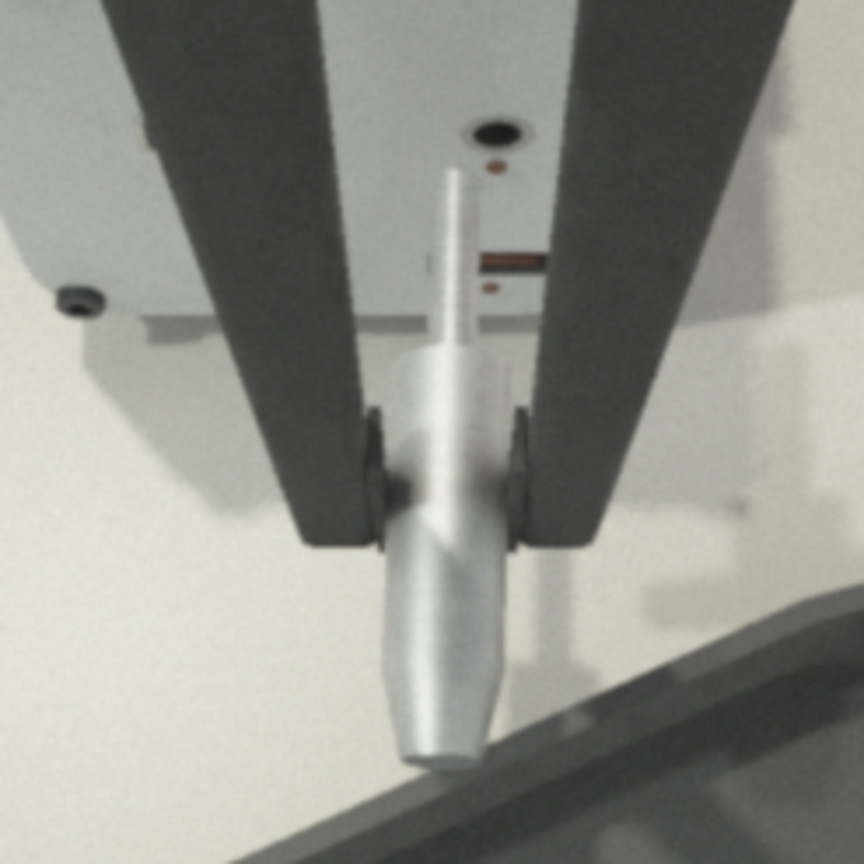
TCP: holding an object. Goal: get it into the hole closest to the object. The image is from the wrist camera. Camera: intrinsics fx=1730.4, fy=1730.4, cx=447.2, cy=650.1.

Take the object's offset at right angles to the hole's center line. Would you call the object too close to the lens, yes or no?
Yes

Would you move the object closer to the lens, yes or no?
No

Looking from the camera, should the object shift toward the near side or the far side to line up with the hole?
Far side

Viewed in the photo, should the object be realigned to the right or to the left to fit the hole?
Right

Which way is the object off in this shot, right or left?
It's off to the left.

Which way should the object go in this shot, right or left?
It should go right.
